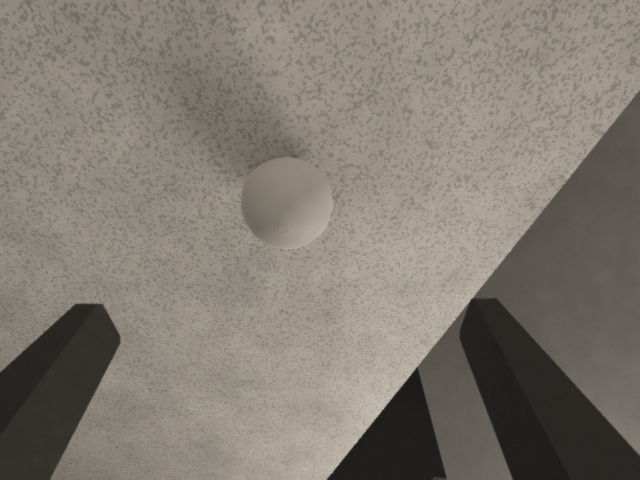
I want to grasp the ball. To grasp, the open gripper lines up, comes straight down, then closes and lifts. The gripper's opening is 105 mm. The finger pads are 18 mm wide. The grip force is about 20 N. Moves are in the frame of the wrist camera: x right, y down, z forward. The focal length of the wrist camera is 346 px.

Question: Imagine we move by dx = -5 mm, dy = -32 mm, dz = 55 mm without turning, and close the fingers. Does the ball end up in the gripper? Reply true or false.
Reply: false

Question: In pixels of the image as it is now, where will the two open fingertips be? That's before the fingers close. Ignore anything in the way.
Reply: [172, 222] and [402, 219]

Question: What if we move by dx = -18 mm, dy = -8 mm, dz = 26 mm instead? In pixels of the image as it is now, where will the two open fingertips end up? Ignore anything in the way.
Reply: [104, 284] and [386, 280]

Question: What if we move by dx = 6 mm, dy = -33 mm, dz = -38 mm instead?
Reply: [18, 190] and [580, 183]
